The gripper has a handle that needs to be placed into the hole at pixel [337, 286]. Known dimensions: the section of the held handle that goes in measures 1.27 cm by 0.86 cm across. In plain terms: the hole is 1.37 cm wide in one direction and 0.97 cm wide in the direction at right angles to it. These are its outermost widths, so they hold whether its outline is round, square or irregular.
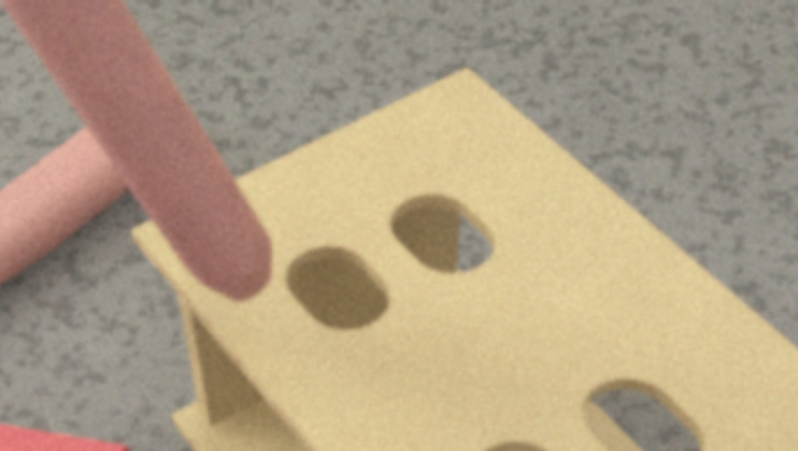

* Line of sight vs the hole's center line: 44°
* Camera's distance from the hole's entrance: 15.3 cm

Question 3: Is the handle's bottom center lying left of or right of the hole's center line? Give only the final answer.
Left

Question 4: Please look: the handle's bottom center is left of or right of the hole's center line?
Left
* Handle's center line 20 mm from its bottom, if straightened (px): (227, 128)

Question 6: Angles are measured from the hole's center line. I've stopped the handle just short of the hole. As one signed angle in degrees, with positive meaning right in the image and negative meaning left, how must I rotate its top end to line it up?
24°

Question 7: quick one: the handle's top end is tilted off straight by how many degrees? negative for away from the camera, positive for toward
-10°

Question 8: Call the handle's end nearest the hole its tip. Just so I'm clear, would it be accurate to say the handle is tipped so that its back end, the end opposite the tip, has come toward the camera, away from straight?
No
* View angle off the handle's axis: 59°
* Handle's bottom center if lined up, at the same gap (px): (335, 239)

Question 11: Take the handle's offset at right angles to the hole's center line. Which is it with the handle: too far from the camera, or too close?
Too close to the camera, 4.9 mm.

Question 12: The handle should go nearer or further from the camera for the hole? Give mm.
Further, 4.9 mm.
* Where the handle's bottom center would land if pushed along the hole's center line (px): (251, 326)
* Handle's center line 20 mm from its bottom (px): (145, 129)
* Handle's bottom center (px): (245, 280)
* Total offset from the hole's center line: 11.1 mm
